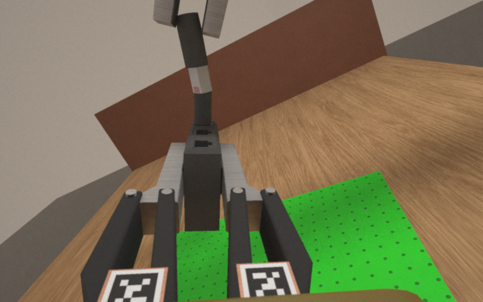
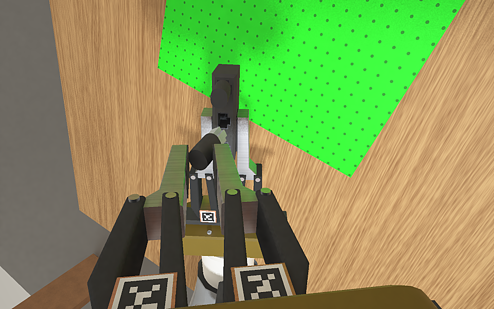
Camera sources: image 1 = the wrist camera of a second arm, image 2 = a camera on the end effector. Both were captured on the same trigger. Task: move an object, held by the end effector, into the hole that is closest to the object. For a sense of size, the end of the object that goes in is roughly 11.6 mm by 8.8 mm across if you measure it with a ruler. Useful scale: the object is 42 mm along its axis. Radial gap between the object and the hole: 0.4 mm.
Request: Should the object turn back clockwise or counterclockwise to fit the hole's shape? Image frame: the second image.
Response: clockwise
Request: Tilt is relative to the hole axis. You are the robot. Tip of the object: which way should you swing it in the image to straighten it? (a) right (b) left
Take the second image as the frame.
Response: b
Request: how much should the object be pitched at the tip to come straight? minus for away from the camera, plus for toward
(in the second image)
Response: -4°
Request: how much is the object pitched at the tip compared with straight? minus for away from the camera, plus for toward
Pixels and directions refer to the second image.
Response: +4°
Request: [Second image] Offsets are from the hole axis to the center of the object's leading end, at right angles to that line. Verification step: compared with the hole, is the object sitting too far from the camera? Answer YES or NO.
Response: YES
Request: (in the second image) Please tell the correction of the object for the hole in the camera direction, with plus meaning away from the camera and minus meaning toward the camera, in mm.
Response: -1.9 mm
